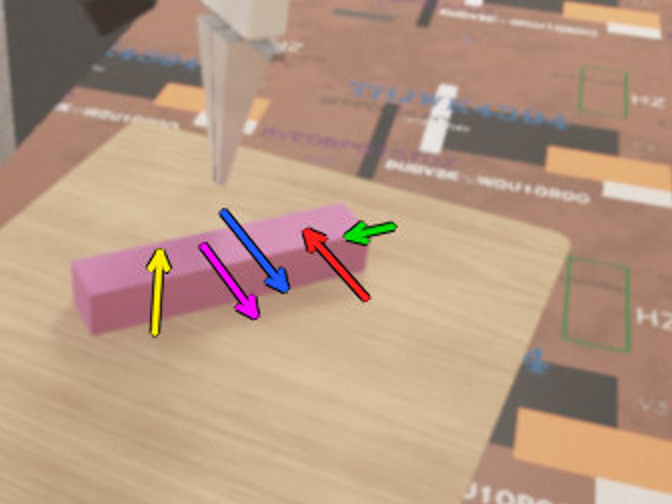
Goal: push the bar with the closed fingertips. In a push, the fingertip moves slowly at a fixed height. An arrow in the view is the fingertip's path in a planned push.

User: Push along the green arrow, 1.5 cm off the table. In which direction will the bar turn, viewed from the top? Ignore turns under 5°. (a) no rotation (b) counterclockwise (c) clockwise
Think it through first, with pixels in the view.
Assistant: The push goes from [392, 226] to [348, 236].
In the view, it goes mostly left.
The center of mass is at [223, 266].
The push's line passes through the center of mass.
Pushing left, through the center of mass, slides it with almost no turn.
Answer: a
